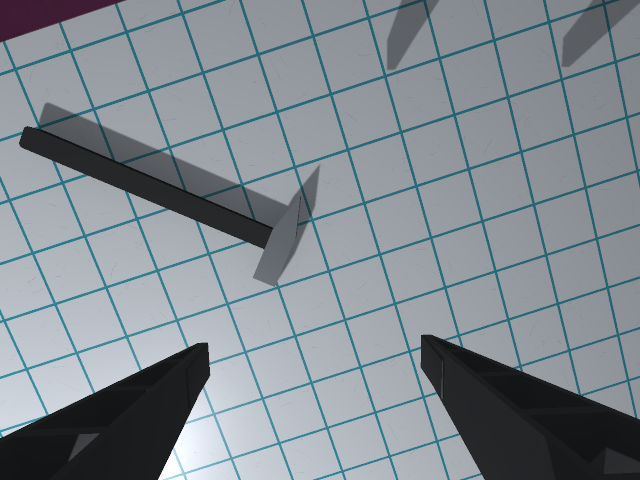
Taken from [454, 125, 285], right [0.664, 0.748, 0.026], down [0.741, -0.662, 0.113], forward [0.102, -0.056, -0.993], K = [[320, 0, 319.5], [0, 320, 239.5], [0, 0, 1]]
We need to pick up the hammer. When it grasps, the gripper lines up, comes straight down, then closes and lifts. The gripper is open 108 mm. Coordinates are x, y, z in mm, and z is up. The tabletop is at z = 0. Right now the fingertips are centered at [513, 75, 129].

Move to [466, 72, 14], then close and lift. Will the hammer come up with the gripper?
Yes.

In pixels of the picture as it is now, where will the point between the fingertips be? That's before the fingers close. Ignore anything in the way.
[274, 254]

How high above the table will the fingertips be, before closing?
14 mm
